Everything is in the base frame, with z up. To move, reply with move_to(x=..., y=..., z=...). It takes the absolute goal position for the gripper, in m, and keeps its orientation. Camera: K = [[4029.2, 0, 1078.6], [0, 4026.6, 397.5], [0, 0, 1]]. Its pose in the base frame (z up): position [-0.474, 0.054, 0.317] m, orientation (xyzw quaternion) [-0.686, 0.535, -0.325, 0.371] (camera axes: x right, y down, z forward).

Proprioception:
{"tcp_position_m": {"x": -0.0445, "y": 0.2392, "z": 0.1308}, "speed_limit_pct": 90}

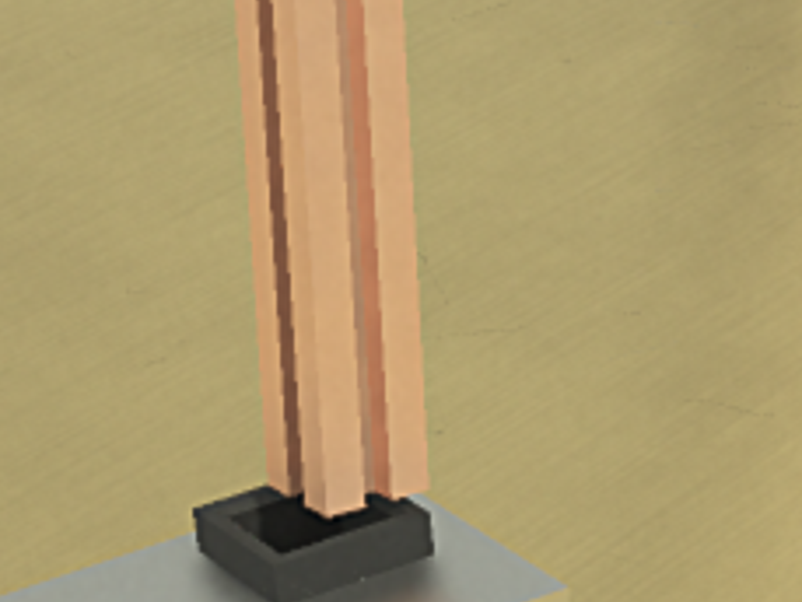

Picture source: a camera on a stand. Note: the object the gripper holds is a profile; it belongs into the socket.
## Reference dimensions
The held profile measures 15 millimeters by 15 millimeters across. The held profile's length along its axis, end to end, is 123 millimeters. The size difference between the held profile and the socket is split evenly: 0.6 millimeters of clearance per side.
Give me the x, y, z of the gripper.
{"x": -0.0445, "y": 0.2392, "z": 0.1308}

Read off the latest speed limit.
90%

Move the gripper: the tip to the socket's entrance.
move_to(x=-0.0470, y=0.2435, z=0.1279)

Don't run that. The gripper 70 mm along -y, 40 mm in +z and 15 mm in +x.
move_to(x=-0.0295, y=0.1692, z=0.1708)
